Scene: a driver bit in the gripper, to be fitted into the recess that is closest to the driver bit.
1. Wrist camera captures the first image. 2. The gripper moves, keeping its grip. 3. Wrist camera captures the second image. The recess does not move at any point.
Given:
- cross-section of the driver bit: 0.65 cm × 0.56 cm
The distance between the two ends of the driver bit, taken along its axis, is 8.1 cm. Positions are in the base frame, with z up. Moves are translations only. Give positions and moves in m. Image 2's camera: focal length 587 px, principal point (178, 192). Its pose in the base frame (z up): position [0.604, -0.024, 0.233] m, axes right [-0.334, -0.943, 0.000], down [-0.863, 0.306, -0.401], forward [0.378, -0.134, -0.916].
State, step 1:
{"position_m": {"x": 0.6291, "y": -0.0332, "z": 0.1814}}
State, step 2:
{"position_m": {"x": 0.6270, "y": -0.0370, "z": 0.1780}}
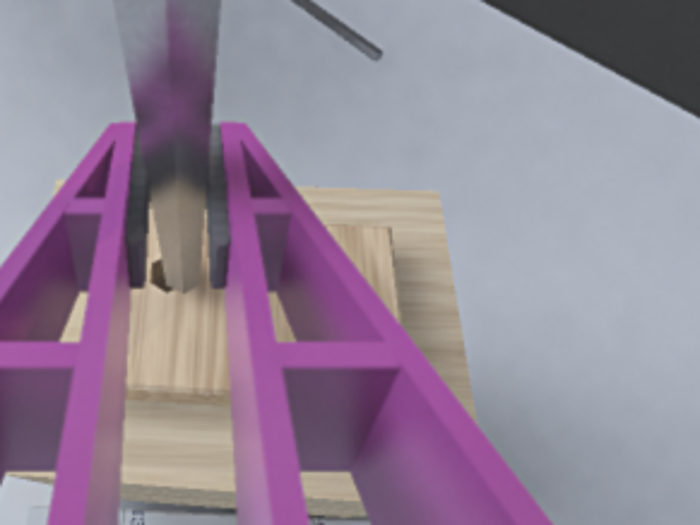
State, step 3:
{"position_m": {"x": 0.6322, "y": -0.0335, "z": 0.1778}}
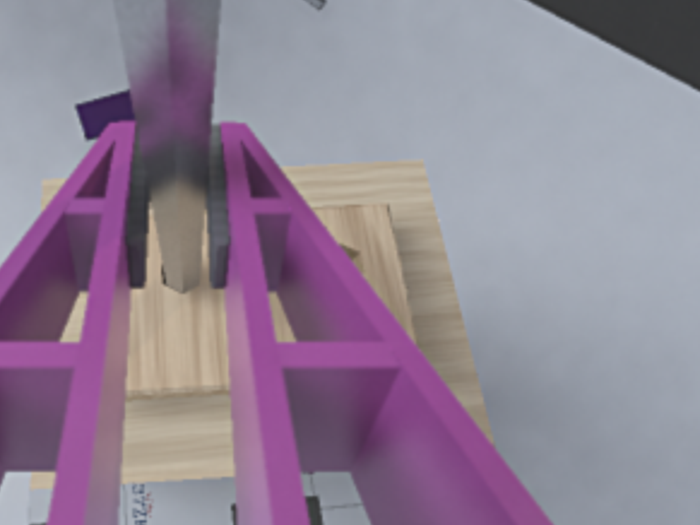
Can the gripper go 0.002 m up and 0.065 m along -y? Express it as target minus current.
{"x": 0.0000, "y": -0.0650, "z": 0.0020}

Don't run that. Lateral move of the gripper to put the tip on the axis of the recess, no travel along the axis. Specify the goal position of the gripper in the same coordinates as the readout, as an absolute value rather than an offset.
{"x": 0.6330, "y": -0.0332, "z": 0.1778}

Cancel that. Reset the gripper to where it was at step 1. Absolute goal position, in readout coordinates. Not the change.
{"x": 0.6291, "y": -0.0332, "z": 0.1814}
